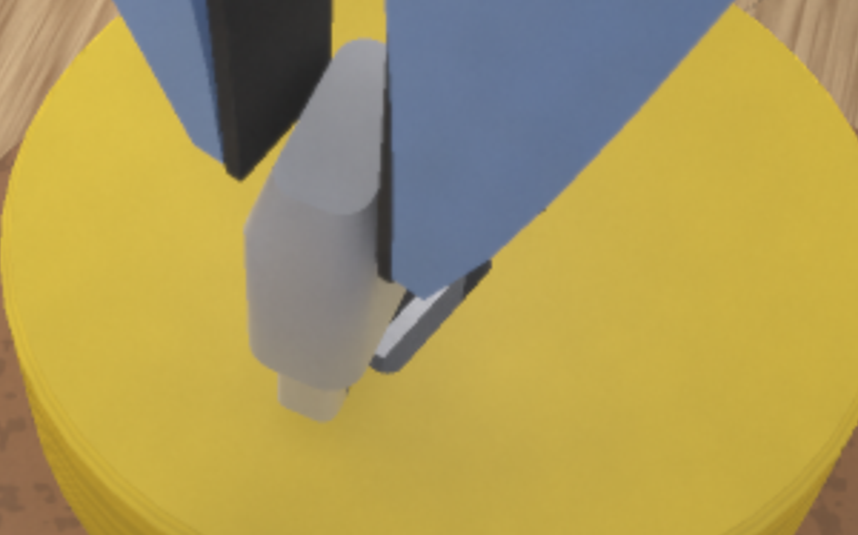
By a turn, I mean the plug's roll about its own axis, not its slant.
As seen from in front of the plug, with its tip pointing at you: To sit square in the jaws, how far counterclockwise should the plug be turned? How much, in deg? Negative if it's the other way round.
13

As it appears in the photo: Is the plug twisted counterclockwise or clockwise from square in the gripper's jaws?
Counterclockwise

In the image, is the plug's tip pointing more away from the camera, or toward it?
Away
